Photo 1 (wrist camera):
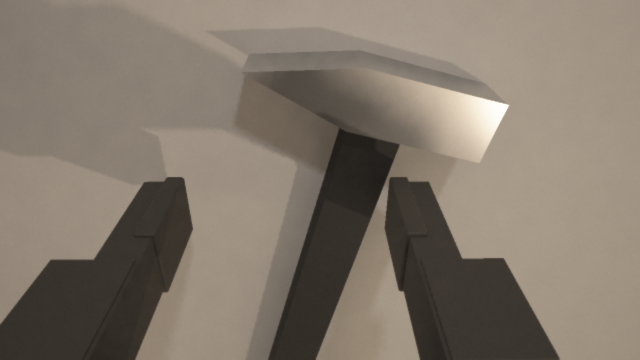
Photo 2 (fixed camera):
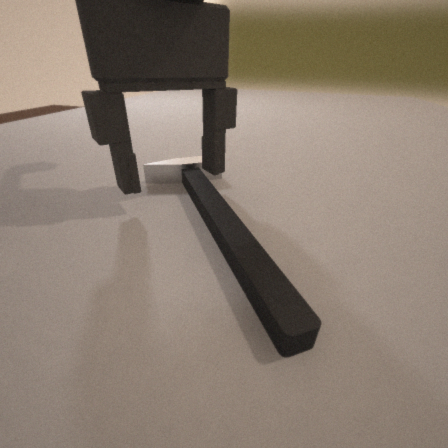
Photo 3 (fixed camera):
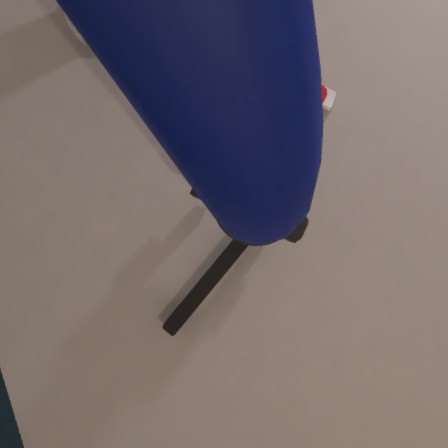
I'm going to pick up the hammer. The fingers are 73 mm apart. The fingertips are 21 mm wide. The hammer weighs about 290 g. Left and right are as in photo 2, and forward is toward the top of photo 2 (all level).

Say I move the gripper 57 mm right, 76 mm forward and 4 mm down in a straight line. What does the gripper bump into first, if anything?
The hammer
